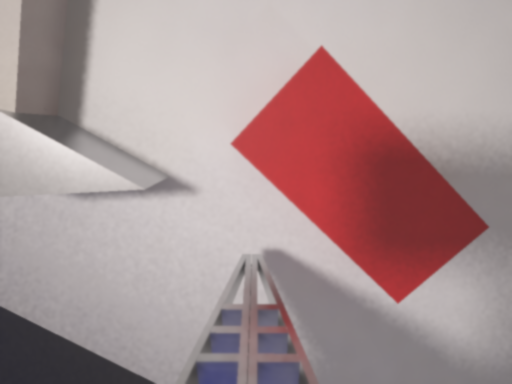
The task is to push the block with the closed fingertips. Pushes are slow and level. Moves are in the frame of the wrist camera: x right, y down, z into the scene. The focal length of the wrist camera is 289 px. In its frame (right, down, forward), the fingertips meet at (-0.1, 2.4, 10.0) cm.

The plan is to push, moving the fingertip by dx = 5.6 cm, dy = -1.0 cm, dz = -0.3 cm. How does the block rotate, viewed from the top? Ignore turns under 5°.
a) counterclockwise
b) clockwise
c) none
a

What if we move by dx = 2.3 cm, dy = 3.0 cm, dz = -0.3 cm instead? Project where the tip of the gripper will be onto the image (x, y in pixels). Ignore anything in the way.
(320, 350)

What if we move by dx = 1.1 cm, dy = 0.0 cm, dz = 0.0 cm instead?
(284, 260)

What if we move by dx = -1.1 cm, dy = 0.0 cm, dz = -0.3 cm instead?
(218, 261)
